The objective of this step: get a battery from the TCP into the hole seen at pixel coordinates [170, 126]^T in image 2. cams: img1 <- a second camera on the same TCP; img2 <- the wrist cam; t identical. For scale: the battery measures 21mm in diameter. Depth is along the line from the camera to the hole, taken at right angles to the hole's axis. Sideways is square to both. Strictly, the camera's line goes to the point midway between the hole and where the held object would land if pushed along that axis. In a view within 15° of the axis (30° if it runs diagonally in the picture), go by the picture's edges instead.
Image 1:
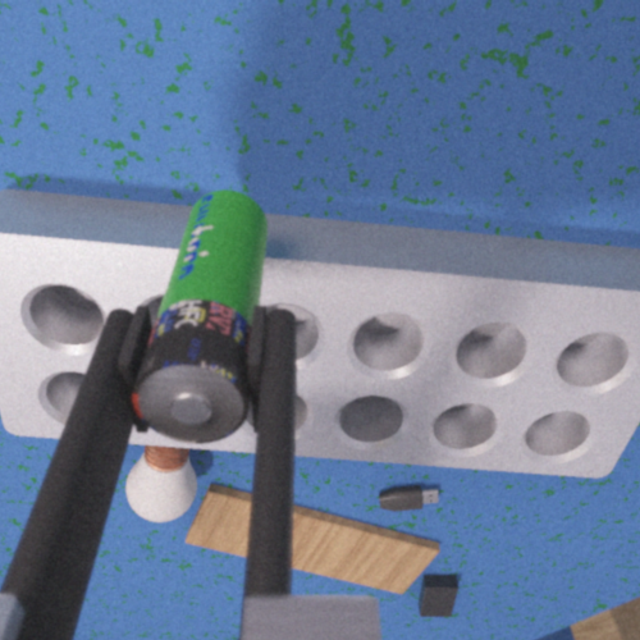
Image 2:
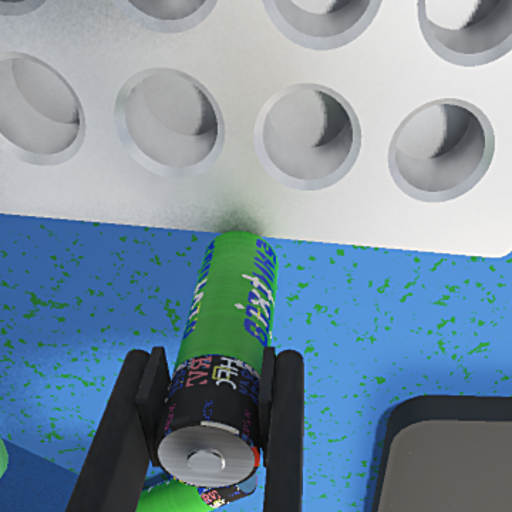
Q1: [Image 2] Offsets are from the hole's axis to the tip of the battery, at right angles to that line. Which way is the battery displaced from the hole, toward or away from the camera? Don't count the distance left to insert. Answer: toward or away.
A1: away
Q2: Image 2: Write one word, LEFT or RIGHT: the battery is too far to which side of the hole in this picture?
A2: RIGHT
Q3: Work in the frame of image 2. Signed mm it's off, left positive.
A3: -26.0 mm
